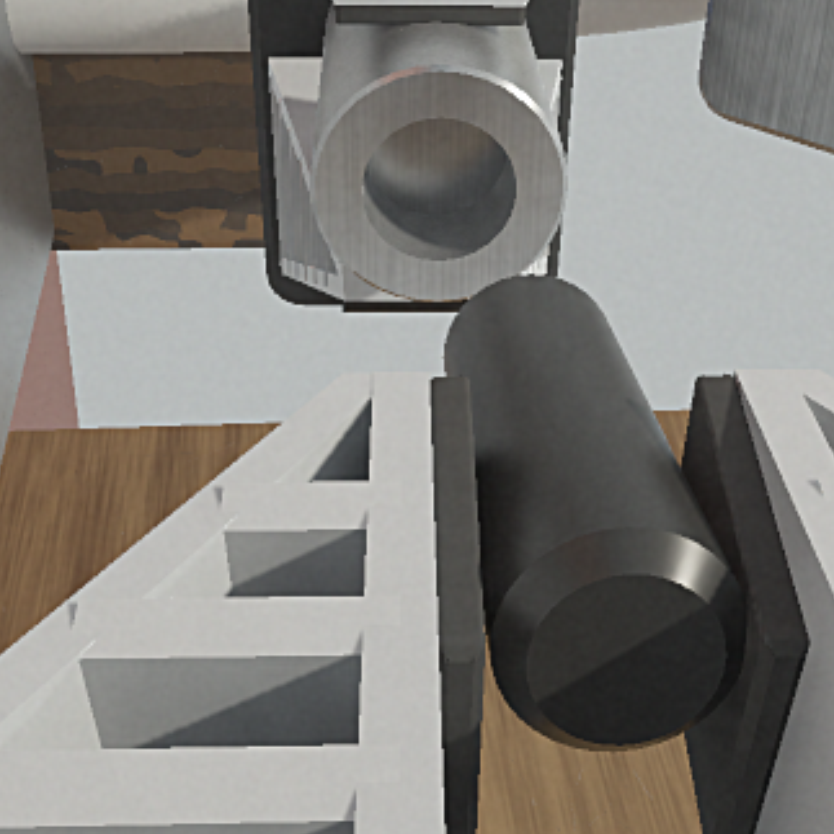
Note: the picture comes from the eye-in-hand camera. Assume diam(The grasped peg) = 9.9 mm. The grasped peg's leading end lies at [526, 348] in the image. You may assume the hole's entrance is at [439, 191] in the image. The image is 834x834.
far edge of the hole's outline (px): [449, 259]
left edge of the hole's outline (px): [362, 202]
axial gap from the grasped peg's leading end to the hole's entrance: 27.8 mm
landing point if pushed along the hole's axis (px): [492, 160]

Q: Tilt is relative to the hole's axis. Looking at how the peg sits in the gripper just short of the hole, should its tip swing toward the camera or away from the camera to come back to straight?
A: Its tip should swing 9.6° toward the camera.

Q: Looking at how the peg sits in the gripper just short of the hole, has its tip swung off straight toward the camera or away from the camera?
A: Its tip has swung 9.6° away from the camera.

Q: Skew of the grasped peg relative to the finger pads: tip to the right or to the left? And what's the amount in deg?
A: left, 1.8 degrees

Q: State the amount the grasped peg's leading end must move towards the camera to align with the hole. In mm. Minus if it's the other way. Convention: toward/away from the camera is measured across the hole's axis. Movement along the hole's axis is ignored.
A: -1.9

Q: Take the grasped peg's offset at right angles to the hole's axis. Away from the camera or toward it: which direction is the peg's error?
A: Toward the camera.

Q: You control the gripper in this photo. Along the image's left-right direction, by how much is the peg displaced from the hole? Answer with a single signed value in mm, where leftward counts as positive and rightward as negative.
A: -4.3 mm

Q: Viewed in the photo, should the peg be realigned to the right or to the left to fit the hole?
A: Left
